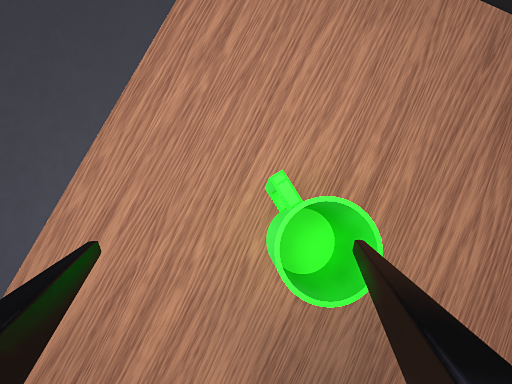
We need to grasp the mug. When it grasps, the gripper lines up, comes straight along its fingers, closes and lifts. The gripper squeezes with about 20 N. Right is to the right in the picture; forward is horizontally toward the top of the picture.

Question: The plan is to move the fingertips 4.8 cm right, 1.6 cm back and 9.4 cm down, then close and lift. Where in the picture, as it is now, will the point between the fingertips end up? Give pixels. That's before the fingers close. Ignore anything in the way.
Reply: [300, 255]

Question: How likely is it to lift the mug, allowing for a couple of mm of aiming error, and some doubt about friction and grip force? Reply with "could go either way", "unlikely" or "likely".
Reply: likely

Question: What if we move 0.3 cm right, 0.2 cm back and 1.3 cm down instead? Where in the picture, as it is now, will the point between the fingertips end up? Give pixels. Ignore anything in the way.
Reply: [235, 248]

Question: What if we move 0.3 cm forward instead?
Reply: [227, 238]
